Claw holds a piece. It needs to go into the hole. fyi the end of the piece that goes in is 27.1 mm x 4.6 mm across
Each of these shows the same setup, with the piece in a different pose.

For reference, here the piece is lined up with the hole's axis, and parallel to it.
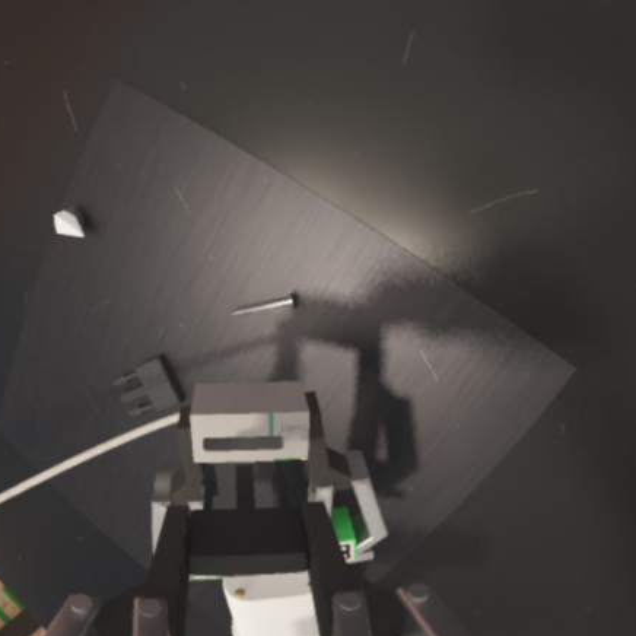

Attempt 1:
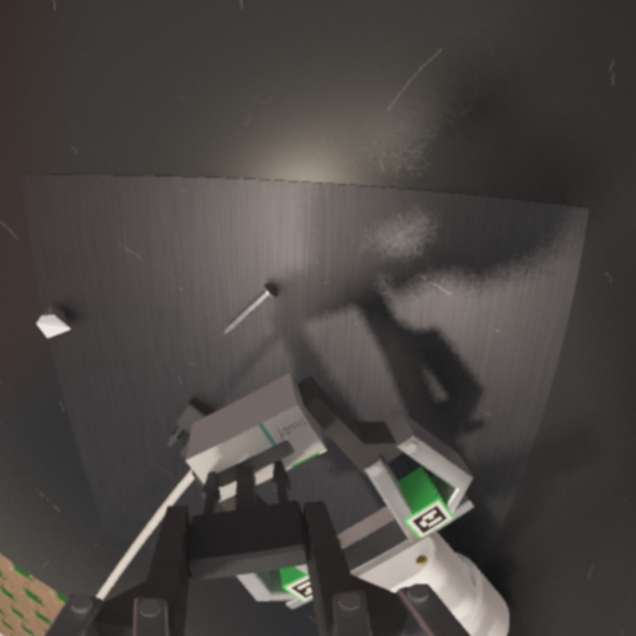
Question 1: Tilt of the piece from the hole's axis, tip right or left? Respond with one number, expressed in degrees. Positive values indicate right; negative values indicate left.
0
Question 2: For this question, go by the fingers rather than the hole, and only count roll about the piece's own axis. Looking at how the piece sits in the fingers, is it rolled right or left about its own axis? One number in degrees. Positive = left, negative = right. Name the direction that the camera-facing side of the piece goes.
10
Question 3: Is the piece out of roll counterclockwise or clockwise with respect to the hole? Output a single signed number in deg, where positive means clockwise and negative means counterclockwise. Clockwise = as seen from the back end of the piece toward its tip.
19
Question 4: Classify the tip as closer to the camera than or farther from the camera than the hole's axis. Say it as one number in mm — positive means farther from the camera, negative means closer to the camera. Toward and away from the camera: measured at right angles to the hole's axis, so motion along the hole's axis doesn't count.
3
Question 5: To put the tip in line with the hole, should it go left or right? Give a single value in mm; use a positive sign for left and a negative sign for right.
-2
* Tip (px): x=246, y=472
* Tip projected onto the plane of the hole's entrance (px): x=245, y=471

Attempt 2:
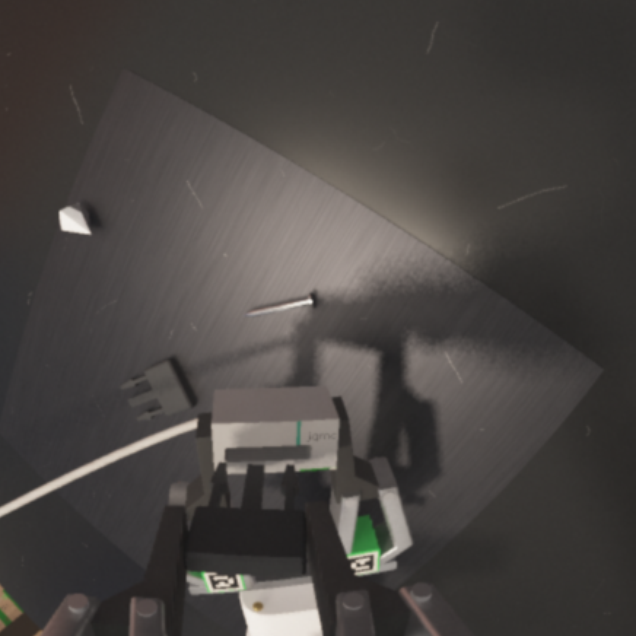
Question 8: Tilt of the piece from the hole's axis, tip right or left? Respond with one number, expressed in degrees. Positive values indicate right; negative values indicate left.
7
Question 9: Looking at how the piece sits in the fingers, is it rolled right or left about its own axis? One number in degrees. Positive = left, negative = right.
0
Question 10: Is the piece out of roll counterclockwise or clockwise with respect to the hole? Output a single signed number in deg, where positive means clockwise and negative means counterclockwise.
0
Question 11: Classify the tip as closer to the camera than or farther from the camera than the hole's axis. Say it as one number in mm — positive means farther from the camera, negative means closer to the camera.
3
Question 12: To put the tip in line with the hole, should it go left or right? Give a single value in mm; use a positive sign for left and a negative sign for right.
-4
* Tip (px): x=256, y=469
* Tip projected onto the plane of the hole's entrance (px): x=255, y=462

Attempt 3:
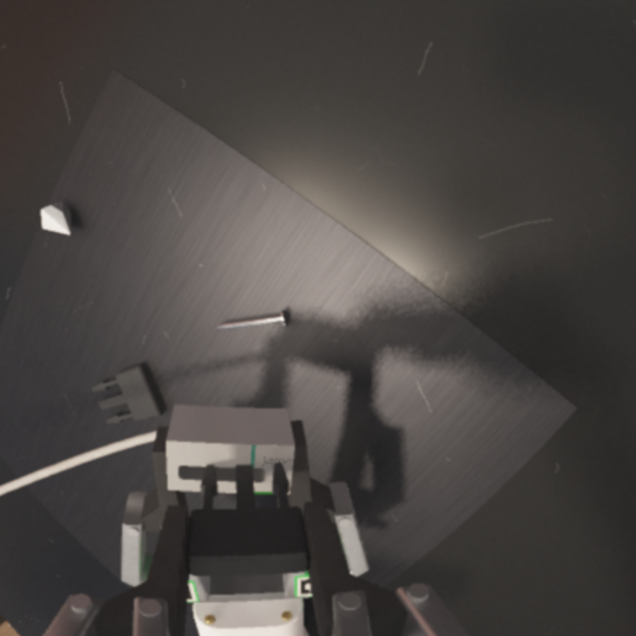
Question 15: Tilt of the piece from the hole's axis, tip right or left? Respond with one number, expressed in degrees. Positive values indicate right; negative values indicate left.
0
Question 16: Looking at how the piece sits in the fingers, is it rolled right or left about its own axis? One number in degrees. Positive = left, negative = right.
0
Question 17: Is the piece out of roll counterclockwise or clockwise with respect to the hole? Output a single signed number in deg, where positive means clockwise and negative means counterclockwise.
-4
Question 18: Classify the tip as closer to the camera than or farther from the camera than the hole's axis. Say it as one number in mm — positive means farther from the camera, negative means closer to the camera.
-2
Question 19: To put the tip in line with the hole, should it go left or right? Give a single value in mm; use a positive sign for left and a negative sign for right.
7
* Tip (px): x=244, y=469
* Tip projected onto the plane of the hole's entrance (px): x=244, y=468

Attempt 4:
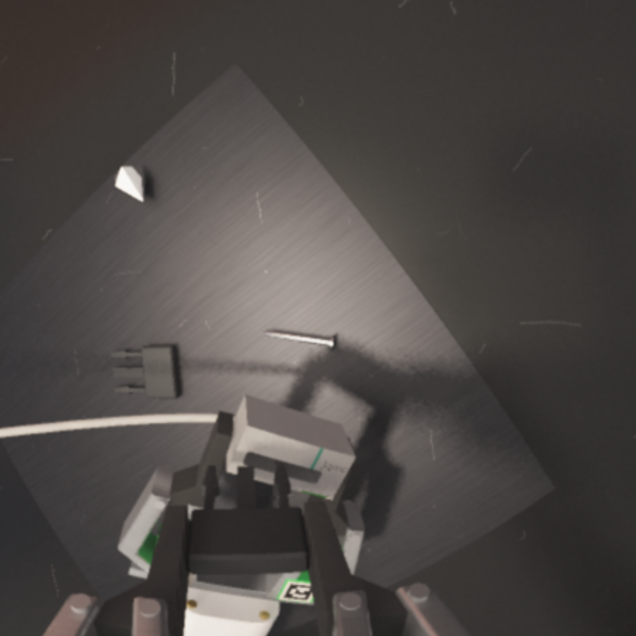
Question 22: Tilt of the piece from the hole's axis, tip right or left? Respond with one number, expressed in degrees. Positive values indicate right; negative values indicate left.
1
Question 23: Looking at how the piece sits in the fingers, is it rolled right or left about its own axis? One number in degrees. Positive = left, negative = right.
0
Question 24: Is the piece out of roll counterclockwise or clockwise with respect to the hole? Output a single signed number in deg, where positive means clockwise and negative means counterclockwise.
-22
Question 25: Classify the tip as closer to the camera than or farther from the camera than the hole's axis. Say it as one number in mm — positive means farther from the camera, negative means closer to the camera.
-8
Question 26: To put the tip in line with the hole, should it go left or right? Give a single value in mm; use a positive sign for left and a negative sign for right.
-12
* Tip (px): x=245, y=470
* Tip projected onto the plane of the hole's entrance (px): x=244, y=454

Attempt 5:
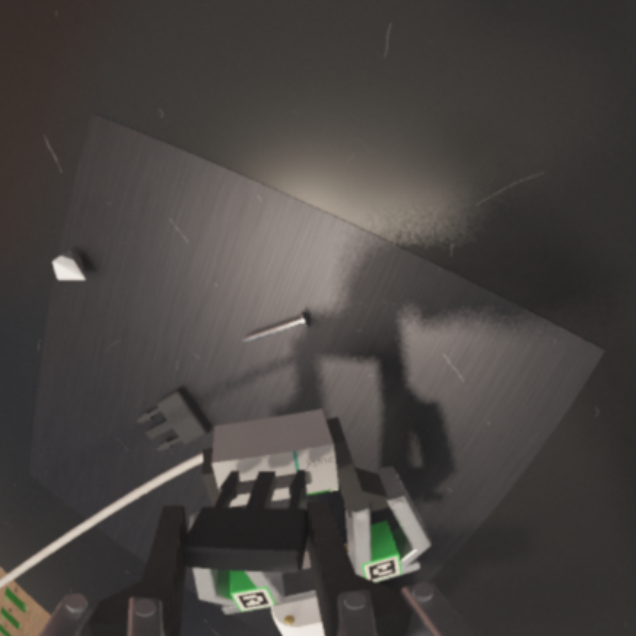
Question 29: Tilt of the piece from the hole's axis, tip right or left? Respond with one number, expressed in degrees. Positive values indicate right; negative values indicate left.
12
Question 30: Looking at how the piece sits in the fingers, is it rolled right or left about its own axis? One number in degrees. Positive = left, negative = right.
6
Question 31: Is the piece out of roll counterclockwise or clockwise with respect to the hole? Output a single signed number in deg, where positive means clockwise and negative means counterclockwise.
2
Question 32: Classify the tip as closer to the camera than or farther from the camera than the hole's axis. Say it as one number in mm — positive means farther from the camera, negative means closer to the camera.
-8
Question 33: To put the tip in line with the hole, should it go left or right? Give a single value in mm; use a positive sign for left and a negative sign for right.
-1
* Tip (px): x=268, y=476
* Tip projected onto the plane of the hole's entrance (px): x=267, y=466

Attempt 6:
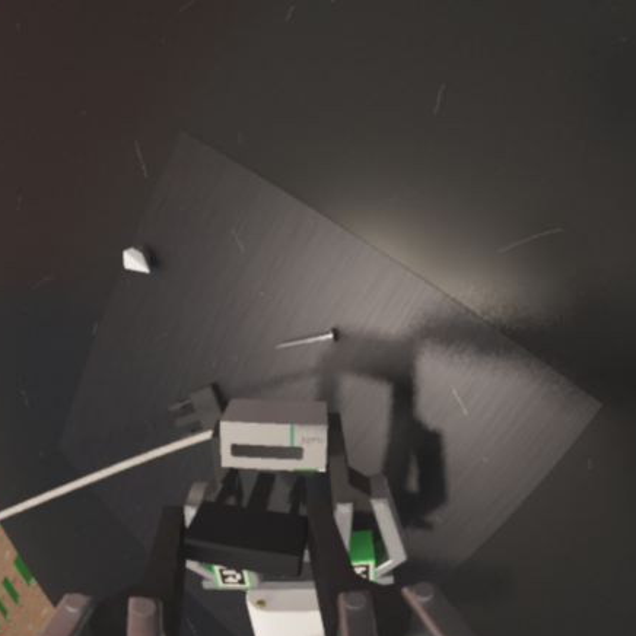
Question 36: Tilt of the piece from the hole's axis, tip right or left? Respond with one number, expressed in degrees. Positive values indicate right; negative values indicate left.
3
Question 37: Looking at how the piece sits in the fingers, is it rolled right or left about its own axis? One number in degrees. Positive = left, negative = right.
-4
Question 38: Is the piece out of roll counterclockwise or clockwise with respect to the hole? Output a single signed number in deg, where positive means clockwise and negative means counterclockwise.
4
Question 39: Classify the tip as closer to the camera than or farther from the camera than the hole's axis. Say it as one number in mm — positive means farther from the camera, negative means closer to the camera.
-7
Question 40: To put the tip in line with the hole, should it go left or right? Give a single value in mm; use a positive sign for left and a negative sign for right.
2
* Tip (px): x=267, y=477
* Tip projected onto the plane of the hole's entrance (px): x=276, y=438

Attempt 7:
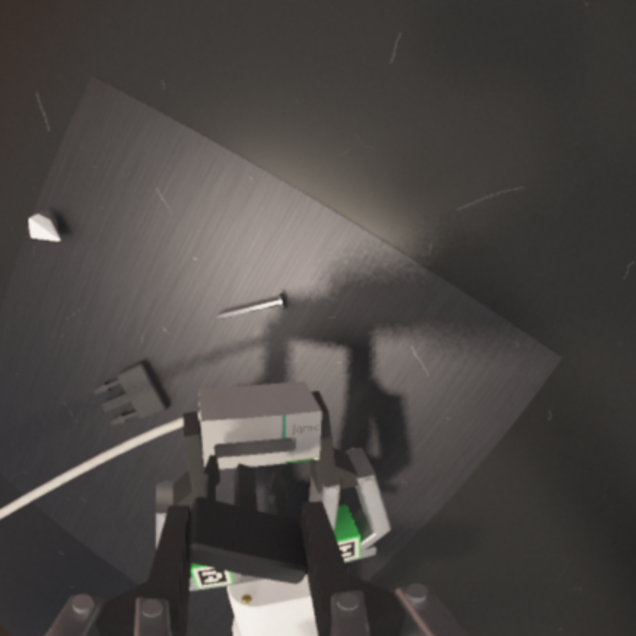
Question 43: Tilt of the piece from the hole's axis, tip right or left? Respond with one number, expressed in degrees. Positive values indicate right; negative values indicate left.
6
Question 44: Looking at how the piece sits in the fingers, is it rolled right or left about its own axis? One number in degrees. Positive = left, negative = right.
-20
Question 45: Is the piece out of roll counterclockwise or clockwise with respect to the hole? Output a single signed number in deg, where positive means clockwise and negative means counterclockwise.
20
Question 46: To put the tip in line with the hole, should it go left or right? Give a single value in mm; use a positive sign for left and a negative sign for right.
-5
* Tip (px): x=244, y=469
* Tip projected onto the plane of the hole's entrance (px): x=240, y=450
